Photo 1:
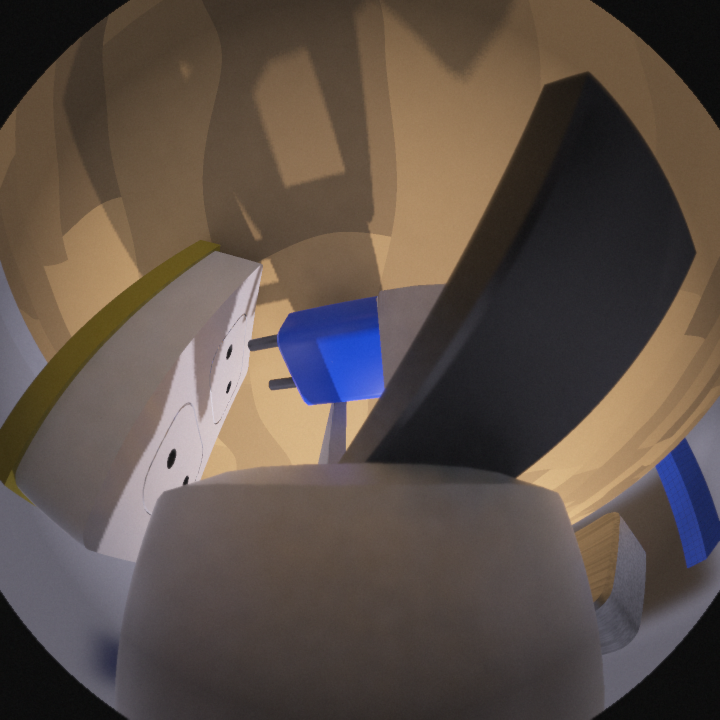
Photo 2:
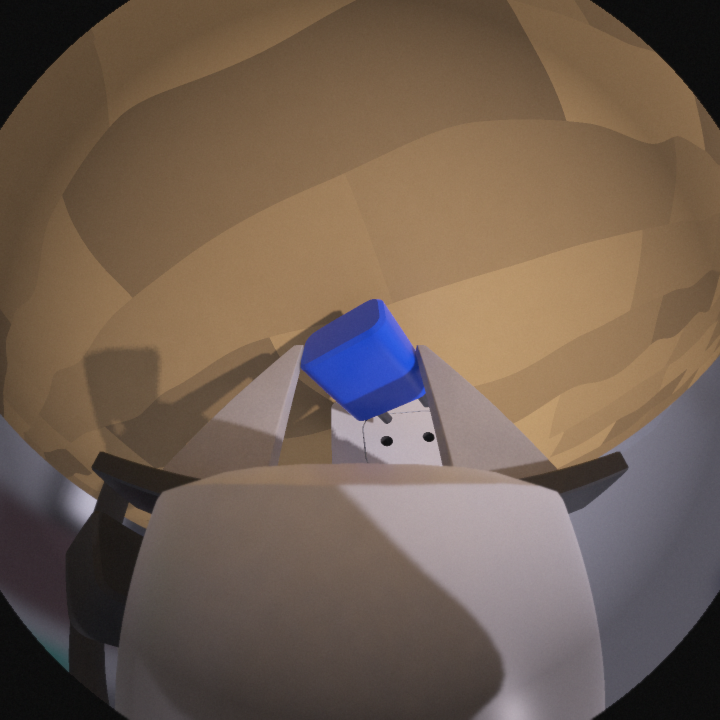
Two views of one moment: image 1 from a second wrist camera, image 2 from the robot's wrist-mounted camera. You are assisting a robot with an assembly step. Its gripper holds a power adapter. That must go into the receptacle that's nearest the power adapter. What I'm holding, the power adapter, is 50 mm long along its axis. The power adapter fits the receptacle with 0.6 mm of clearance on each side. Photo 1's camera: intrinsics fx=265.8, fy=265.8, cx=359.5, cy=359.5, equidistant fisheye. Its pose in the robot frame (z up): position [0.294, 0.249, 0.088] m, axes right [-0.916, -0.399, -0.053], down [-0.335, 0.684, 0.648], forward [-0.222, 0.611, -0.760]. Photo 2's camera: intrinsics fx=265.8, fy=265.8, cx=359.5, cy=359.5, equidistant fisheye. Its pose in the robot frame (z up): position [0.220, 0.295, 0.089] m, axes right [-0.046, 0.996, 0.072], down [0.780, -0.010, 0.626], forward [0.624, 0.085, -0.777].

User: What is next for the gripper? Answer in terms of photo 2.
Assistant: Tilt the power adapter's tail end 31.4° right and 12.1° farther from the camera, pivoting on its leading end. Roll it 4.1° counterclockwise, as seen from its tail end. Shift the power adapter 2.6 mm right and 6.4 mm closer to the camera. Then guide it straight in.
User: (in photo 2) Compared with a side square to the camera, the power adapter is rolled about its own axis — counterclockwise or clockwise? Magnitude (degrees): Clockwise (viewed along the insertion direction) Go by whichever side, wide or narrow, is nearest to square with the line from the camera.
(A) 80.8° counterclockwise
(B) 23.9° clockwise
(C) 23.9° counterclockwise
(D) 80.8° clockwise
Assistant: B
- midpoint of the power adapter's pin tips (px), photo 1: (260, 366)
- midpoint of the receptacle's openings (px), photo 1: (228, 370)
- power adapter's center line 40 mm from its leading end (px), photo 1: (364, 350)
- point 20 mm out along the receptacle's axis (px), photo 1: (279, 387)
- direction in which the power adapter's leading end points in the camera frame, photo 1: [-0.98, 0.14, 0.17]
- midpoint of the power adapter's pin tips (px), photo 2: (407, 412)
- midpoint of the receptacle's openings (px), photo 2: (408, 439)
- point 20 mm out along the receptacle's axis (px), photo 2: (415, 409)
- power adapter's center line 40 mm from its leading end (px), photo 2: (355, 350)
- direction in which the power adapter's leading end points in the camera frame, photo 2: [0.55, 0.64, 0.54]
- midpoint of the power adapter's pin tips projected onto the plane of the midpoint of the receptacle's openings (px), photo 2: (404, 426)
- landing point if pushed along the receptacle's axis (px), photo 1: (236, 358)
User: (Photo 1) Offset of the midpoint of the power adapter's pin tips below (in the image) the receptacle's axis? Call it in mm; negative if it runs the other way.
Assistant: -5.3
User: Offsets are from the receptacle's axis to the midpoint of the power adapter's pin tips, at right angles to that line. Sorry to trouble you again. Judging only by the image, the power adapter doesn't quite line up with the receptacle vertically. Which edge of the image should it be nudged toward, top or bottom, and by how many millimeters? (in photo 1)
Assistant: Bottom, 5.3 mm
